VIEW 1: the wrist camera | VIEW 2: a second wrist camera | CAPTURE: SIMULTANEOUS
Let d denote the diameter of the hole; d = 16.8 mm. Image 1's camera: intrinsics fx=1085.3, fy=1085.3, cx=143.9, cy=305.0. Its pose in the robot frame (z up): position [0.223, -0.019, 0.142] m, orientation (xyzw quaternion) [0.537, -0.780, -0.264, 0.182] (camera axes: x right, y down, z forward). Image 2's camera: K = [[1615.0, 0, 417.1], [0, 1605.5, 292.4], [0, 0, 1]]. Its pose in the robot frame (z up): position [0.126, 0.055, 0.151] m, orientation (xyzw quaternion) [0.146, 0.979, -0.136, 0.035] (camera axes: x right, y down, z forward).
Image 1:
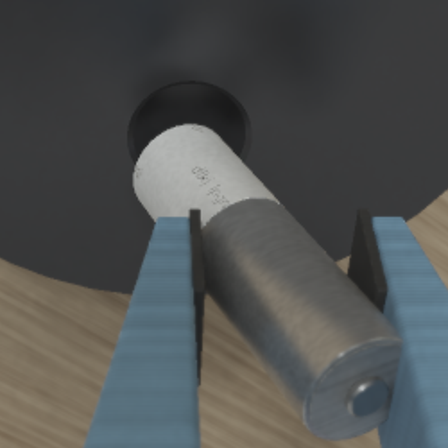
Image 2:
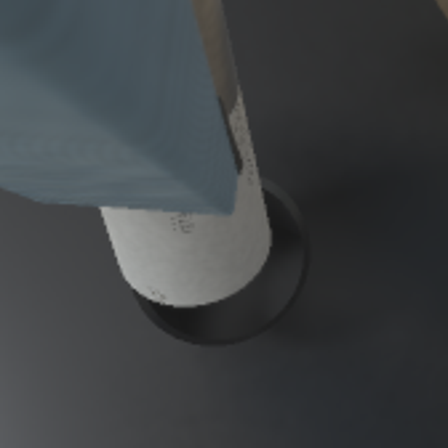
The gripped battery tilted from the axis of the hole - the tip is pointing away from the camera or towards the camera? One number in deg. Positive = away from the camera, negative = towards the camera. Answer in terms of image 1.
-2
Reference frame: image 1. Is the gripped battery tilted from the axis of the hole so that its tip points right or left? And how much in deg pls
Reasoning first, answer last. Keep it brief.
Tip at (179, 169)
50 mm back along its center line: (363, 392)
If it were straight, that would be at (191, 411)
The difference has a component of 175.4 px right
At about 9.49 px/mm, that's 175.4 / 9.49 = 18.5 mm
Its rear end leans asin(18.5 / 50) = 22° that way, so its tip points left
Answer: 22° left
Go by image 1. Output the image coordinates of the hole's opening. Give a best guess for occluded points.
(189, 138)
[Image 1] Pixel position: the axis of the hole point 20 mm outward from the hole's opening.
(194, 211)
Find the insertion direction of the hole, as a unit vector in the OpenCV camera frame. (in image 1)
[0.00, -0.61, 0.79]
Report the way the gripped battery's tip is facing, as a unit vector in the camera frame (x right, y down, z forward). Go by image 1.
[-0.37, -0.57, 0.73]
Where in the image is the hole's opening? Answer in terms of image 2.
(218, 256)
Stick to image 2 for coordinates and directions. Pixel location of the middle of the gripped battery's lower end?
(195, 247)
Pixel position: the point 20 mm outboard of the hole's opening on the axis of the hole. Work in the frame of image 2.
(166, 192)
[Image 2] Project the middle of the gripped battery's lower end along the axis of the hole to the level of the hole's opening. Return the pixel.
(216, 272)
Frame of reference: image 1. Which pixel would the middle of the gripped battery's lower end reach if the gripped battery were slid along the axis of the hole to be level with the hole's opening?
(177, 138)
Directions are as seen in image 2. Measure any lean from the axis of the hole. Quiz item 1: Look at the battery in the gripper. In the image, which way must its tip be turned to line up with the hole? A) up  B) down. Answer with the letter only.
A
